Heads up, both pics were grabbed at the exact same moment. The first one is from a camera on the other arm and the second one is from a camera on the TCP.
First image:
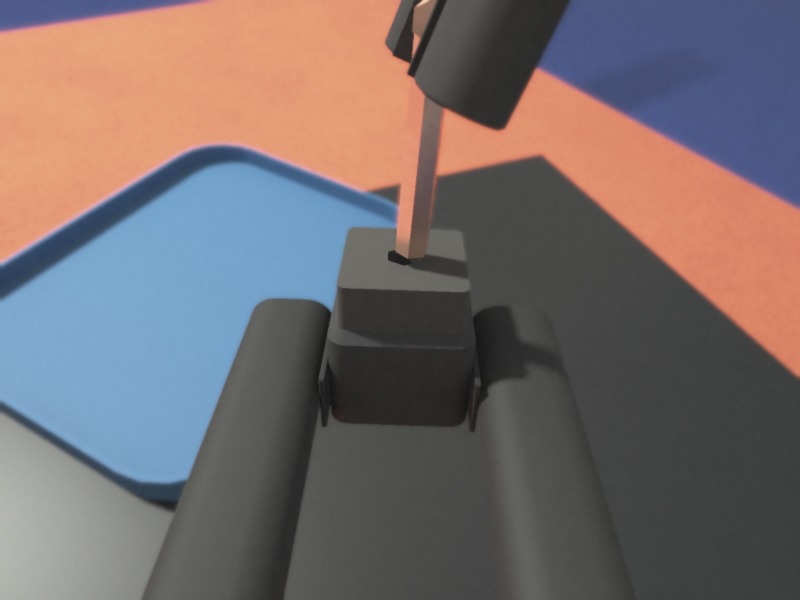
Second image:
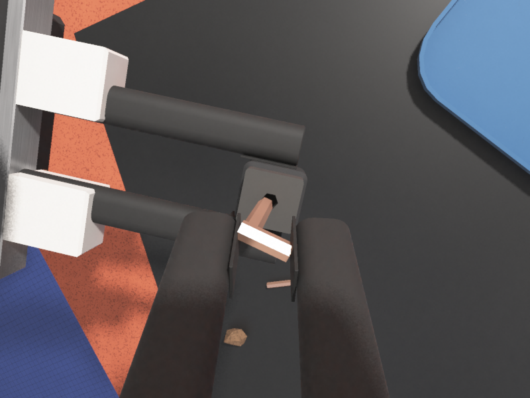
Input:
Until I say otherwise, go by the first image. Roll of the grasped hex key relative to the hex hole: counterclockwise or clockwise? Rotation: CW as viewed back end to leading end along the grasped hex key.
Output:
clockwise
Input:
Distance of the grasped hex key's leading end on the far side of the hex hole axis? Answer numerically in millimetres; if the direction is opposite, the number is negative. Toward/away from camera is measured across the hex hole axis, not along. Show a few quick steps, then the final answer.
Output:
Leading end at [411, 251], hex hole at [404, 256]
Gap along the axis ≈ 1.3 mm
Pushed straight in, it lands at [411, 260]
Its miss has a component of 3.3 px closer to the camera
Scale that way ≈ 3.38 px/mm
Offset = 3.3 / 3.38 = 1.0 mm
Final answer: -1.0
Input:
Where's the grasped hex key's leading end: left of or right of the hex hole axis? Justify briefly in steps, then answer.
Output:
Leading end at [411, 251], hex hole at [404, 256]
Gap along the axis ≈ 1.3 mm
Pushed straight in, it lands at [411, 260]
Its miss has a component of 7.0 px right
Scale that way ≈ 7.04 px/mm
Offset = 7.0 / 7.04 = 1.0 mm
Final answer: right
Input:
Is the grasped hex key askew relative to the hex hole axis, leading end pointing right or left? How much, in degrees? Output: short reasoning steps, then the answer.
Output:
Leading end at [411, 251]
20 mm back along its center line: [426, 111]
If it were straight, that would be at [417, 107]
The difference has a component of 8.8 px right
At about 8.24 px/mm, that's 8.8 / 8.24 = 1.1 mm
Its back end leans asin(1.1 / 20) = 3° that way, so its leading end points left
Final answer: 3° left
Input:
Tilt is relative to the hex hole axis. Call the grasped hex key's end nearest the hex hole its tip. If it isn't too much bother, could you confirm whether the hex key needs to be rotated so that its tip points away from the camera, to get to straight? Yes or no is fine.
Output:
No
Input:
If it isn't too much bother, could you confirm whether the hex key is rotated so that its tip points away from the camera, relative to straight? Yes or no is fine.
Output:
Yes
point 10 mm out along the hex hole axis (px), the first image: [406, 190]
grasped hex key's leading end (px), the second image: [265, 204]
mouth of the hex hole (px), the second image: [269, 201]
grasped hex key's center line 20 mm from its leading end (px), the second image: [255, 221]
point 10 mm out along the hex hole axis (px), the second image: [268, 207]
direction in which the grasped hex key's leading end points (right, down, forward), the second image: [0.12, -0.20, 0.97]
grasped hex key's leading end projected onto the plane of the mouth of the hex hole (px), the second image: [265, 203]
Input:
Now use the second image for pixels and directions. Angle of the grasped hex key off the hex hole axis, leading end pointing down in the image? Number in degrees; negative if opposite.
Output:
-2
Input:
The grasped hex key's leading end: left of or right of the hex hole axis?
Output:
left
